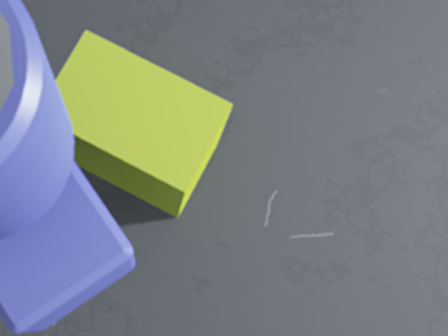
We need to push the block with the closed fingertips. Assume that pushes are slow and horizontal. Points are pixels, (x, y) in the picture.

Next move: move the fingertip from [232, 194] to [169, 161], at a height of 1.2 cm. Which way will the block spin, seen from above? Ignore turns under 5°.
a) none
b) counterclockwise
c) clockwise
a
